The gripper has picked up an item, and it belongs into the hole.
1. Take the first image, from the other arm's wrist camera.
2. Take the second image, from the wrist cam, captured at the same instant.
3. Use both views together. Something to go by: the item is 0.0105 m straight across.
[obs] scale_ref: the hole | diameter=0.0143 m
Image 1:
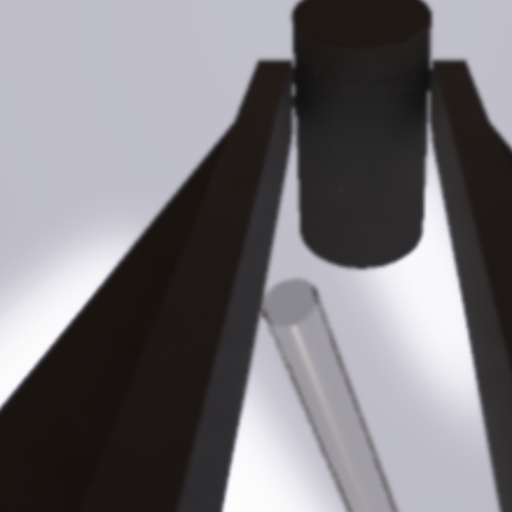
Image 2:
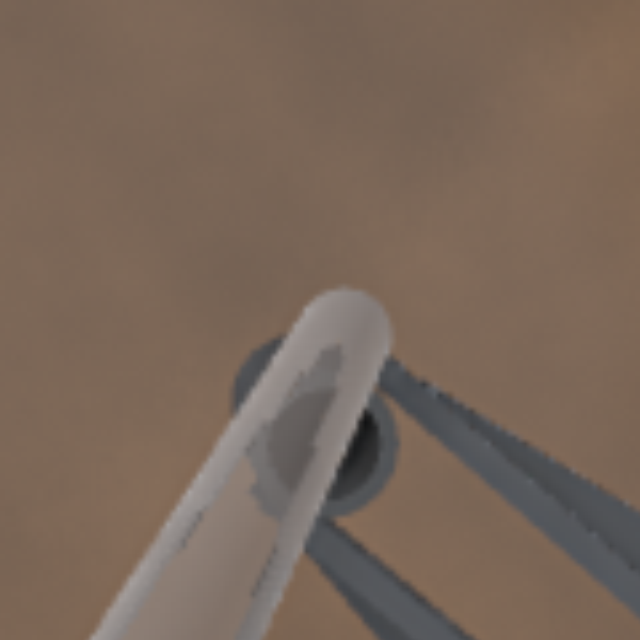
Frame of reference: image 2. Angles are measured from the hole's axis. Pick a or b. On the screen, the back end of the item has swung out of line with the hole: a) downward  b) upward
a

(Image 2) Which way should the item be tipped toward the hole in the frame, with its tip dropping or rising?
dropping

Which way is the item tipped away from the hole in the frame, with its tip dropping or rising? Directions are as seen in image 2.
rising

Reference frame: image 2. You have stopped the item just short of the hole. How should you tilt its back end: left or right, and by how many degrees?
Right, 13°

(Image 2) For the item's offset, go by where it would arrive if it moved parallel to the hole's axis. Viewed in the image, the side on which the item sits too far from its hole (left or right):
Left

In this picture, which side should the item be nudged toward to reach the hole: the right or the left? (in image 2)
It should be nudged toward the right.

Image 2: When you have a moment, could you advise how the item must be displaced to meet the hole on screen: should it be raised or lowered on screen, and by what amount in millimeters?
Lowered, 17.7 mm
